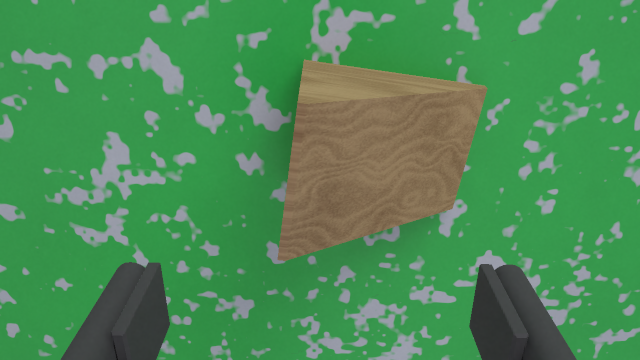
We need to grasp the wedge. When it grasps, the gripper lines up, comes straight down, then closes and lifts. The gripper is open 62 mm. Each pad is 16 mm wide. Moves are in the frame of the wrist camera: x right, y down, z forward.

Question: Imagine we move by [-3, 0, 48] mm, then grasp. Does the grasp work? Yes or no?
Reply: No

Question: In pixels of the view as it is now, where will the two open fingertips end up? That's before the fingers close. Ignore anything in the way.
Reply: [205, 255] and [413, 256]

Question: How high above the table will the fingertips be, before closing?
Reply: 28 mm

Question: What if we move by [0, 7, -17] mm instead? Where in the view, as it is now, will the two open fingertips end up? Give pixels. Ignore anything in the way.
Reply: [135, 357] and [503, 359]

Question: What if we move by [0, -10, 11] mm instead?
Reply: [181, 238] and [458, 240]

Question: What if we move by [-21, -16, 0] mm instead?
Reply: [61, 216] and [368, 218]

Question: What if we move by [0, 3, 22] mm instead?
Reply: [193, 285] and [446, 286]
